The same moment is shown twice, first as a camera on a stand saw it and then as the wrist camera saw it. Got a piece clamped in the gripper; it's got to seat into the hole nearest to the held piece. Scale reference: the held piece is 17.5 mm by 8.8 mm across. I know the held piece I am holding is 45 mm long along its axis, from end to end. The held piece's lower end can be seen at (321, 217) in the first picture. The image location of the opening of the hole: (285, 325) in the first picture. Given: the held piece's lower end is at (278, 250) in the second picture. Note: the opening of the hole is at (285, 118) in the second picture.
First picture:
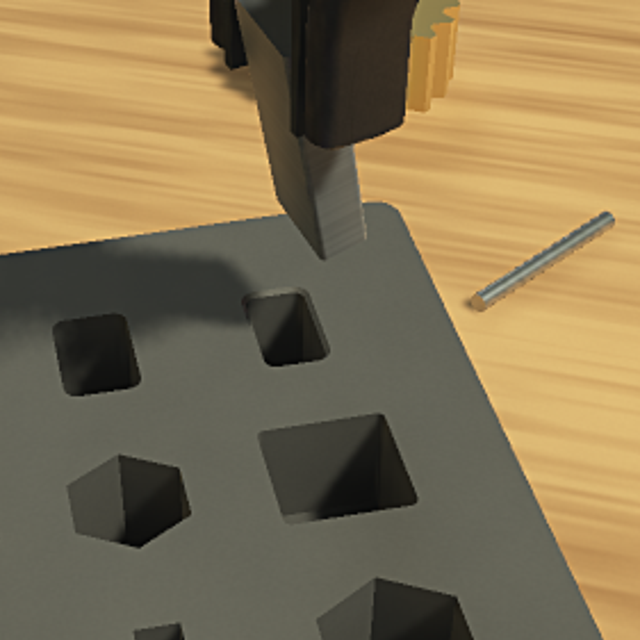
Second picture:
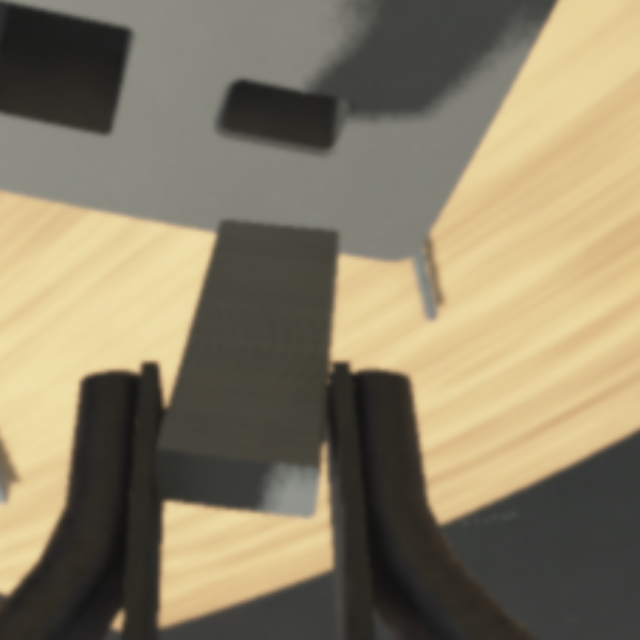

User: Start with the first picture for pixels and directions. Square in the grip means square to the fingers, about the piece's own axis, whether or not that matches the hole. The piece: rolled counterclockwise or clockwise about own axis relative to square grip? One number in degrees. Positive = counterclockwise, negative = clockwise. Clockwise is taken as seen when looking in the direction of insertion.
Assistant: -2

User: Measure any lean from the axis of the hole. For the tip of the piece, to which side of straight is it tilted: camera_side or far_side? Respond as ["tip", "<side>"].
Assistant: ["tip", "far_side"]

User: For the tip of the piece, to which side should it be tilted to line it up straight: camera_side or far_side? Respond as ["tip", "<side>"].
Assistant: ["tip", "camera_side"]

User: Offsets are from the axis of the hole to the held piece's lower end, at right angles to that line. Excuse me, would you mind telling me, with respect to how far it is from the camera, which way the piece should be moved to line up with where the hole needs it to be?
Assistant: Nearer the camera

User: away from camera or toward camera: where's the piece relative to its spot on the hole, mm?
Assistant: away from camera, 1 mm

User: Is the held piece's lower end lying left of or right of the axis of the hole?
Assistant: Right

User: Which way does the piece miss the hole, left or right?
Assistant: right

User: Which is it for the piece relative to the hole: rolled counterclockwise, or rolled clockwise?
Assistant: Counterclockwise

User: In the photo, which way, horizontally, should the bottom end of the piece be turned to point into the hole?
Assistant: Left

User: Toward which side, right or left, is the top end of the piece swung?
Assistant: left
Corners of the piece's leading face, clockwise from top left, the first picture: (274, 196), (319, 173), (369, 238), (322, 262)
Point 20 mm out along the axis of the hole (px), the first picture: (286, 234)
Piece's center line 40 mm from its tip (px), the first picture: (288, 37)
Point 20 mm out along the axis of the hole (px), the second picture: (289, 210)
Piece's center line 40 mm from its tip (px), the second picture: (241, 452)
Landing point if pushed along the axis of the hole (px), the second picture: (274, 145)
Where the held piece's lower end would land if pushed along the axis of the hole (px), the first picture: (317, 320)
